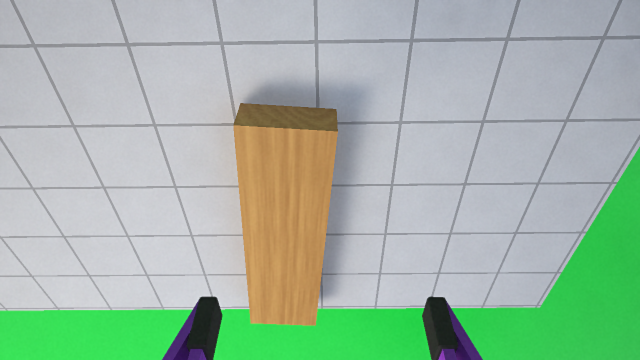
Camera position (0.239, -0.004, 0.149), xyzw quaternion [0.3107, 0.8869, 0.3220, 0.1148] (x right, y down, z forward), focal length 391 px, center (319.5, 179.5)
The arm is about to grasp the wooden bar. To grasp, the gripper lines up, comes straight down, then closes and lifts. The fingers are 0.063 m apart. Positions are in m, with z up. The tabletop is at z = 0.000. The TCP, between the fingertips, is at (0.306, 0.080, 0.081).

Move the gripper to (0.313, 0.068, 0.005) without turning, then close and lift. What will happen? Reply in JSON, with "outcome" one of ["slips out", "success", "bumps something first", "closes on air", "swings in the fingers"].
{"outcome": "success"}

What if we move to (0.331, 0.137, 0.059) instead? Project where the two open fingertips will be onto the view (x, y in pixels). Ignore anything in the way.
(285, 337) and (425, 337)
